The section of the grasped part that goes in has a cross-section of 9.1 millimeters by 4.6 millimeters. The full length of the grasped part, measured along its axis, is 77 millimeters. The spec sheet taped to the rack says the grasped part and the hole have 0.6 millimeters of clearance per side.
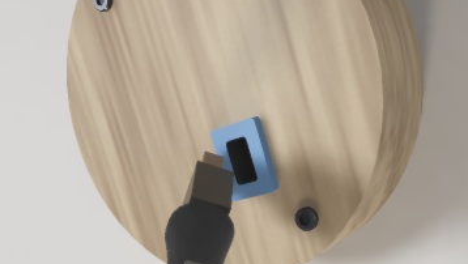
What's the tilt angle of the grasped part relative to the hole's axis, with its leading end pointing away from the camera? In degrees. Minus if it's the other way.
24
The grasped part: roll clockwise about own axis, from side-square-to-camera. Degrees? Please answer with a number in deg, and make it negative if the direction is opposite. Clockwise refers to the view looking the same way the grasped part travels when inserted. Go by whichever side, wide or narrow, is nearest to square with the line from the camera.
10
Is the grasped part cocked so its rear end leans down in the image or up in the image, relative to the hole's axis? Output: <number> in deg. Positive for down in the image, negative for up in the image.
24
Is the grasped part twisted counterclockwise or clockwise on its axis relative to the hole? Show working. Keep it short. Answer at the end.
Across its leading end, its midline runs from (199, 167) to (217, 172)
Matched to the hole, that would run from (199, 173) to (217, 166)
So it's rolled about 43° clockwise
Final answer: Clockwise
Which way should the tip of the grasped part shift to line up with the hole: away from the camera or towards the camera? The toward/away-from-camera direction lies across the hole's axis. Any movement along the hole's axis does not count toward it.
Towards
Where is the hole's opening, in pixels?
(241, 161)
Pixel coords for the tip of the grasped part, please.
(208, 170)
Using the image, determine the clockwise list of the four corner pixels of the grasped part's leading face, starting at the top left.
(204, 150), (223, 156), (211, 188), (193, 182)
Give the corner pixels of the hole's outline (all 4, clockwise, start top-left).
(224, 142), (245, 135), (258, 180), (237, 185)
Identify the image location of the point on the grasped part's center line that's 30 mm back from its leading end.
(198, 240)
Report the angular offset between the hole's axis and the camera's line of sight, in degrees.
35°
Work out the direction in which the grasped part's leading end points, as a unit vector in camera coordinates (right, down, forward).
[0.03, -0.57, 0.82]
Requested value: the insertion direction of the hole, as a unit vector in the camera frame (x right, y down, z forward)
[0.55, -0.31, 0.78]
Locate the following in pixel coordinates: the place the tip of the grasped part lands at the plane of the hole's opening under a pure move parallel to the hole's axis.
(214, 167)
